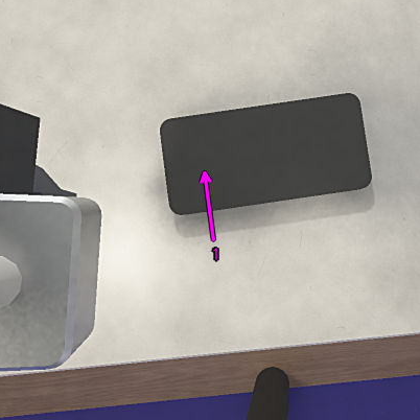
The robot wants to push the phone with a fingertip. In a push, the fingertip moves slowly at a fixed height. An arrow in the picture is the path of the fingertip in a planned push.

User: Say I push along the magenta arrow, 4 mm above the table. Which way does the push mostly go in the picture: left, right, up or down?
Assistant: up

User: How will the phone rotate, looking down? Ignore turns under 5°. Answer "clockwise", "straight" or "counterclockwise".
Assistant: clockwise
